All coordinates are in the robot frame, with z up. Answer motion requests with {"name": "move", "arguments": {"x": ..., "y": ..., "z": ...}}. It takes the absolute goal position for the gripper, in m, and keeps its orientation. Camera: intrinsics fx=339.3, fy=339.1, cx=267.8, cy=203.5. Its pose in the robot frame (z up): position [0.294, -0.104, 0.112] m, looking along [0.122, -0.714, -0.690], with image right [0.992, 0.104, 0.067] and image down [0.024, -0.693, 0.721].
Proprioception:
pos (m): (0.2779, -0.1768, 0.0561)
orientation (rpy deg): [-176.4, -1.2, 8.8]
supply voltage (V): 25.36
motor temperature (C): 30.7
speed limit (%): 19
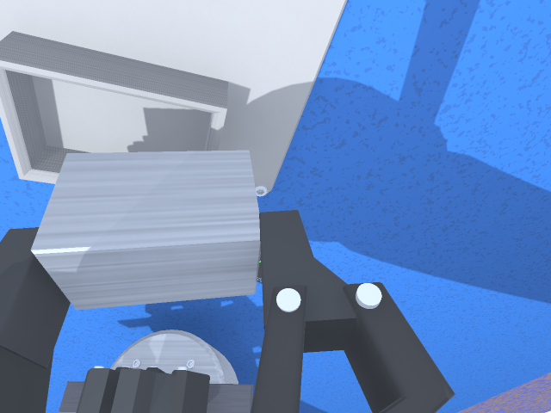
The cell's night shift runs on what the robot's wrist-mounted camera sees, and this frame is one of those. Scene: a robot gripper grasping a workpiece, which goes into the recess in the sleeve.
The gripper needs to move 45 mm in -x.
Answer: {"name": "move", "arguments": {"x": 0.2329, "y": -0.1768, "z": 0.0561}}
